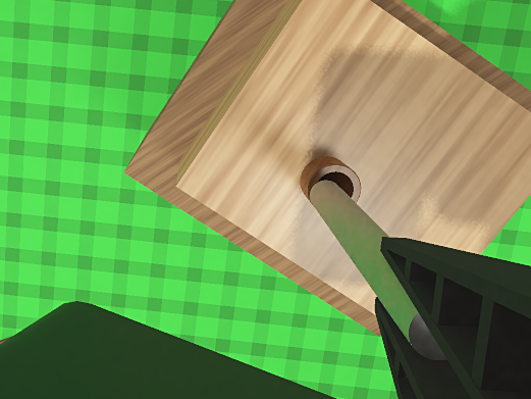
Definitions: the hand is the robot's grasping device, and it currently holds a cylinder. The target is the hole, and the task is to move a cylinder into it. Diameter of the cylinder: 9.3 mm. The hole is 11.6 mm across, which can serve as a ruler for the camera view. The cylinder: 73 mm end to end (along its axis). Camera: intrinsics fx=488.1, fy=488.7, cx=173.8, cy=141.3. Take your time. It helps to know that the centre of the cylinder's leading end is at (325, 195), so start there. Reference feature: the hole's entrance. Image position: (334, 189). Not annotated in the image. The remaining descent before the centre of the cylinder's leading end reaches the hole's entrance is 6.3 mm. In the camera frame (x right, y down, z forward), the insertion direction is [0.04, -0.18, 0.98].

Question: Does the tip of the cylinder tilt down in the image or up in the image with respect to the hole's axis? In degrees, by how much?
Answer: 0 degrees
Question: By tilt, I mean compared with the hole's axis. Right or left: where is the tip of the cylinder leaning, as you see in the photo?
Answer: right
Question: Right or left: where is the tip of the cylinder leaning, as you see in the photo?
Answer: right
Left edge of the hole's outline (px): (315, 189)
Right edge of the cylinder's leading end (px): (341, 195)
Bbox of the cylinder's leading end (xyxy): [309, 180, 341, 210]
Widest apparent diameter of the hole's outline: 38 px
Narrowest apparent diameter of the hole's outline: 36 px
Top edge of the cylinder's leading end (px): (326, 180)
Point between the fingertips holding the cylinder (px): (390, 274)
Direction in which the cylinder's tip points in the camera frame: [0.07, -0.17, 0.98]
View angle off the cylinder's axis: 21 degrees
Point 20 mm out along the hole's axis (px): (355, 210)
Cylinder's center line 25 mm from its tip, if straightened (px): (352, 224)
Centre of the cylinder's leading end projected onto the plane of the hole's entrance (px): (320, 189)
